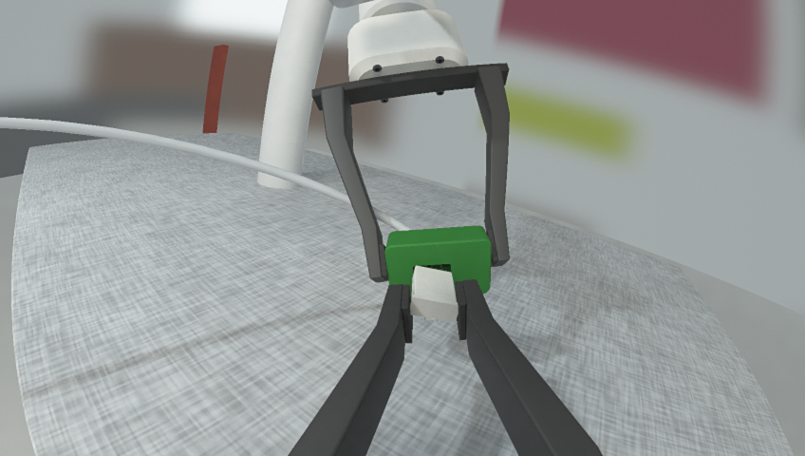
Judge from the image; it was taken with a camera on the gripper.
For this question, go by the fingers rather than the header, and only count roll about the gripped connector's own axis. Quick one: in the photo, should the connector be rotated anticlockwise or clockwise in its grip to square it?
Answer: It should be rotated anticlockwise in its grip.

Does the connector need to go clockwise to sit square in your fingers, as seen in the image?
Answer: No

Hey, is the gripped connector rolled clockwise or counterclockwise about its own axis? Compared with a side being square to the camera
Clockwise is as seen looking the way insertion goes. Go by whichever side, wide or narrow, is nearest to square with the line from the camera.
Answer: Clockwise

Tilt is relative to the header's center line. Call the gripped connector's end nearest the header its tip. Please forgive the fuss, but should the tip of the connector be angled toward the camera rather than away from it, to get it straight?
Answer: Yes

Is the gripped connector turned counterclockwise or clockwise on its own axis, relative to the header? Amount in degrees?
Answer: Clockwise, 16°

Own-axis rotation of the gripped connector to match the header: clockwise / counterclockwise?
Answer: Counterclockwise
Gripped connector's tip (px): (432, 275)
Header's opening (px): (432, 272)
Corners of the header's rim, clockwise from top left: (412, 266), (450, 263), (451, 278), (414, 280)
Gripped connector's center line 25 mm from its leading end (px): (434, 307)
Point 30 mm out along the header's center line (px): (434, 314)
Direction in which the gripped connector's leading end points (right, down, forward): [0.05, -0.32, 0.95]
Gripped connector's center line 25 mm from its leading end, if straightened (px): (434, 310)
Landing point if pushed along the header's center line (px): (431, 272)
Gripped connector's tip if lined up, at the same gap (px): (432, 275)
